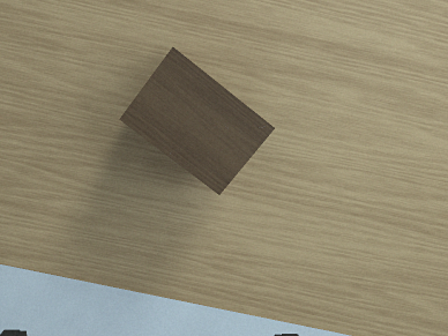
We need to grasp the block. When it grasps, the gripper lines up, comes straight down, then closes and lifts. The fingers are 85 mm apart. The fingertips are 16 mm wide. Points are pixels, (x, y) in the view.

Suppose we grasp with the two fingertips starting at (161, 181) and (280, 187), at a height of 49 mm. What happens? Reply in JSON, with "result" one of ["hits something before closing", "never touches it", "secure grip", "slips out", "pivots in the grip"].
{"result": "slips out"}
